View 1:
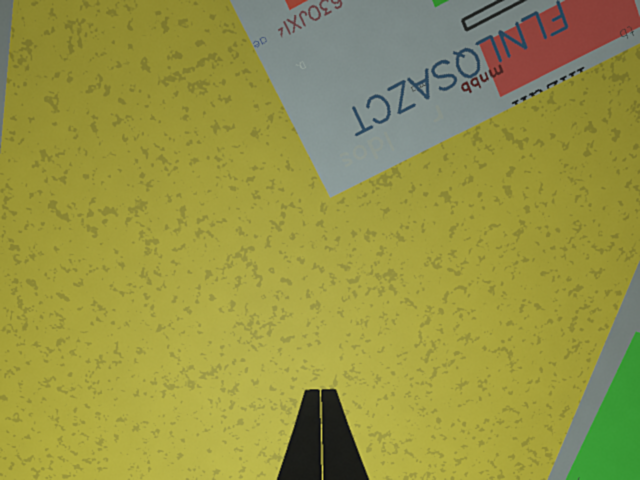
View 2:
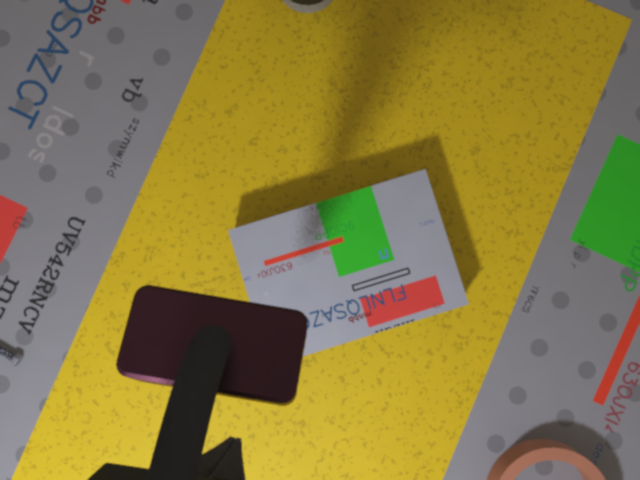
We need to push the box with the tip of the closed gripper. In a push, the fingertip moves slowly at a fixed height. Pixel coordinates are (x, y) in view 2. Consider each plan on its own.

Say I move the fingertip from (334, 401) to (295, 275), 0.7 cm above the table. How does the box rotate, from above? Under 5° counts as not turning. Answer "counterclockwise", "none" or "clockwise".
clockwise

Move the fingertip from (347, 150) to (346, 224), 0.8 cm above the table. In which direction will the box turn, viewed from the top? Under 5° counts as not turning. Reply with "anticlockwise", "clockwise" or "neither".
neither

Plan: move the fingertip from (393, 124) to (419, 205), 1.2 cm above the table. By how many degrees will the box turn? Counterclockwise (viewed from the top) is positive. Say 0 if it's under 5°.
-14

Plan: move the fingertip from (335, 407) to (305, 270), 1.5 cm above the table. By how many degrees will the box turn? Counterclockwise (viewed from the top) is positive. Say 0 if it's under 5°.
-30

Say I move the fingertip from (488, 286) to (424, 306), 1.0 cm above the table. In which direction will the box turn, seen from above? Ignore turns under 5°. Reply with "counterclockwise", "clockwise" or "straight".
clockwise

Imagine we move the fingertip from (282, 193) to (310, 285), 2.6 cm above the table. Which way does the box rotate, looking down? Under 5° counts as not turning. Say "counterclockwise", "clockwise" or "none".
counterclockwise

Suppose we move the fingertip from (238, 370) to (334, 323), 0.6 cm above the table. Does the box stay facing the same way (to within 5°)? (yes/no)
no

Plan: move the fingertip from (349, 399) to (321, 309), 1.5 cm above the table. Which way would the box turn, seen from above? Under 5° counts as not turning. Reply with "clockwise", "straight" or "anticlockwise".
clockwise

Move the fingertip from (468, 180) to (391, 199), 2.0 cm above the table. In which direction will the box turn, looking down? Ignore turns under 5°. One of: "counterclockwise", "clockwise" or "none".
counterclockwise

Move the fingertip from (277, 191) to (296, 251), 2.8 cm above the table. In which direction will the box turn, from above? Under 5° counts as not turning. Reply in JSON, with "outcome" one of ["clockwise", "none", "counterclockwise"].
{"outcome": "counterclockwise"}

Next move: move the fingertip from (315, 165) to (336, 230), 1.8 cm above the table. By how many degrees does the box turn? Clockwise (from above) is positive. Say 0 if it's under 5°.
0

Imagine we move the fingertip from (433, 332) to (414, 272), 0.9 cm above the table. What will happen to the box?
It slides, and turns counterclockwise by about 20° (seen from above).

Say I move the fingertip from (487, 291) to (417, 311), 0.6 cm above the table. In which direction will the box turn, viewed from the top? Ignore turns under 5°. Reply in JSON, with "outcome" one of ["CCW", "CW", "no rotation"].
{"outcome": "CW"}
